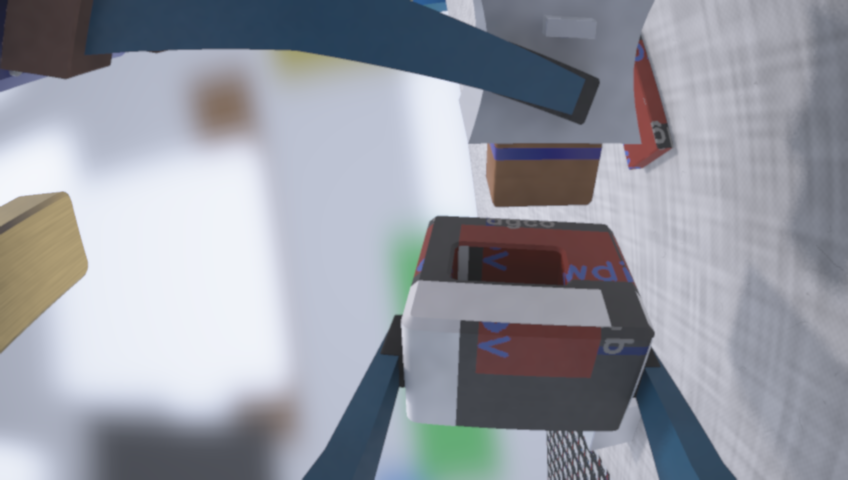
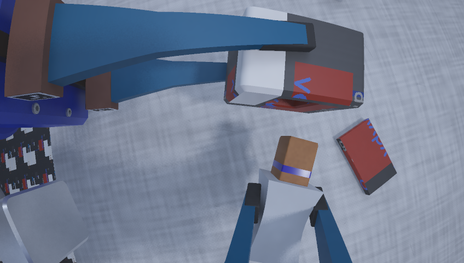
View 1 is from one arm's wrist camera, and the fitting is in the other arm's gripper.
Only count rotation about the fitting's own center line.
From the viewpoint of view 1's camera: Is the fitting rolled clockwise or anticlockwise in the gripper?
clockwise

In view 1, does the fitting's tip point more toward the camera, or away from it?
away
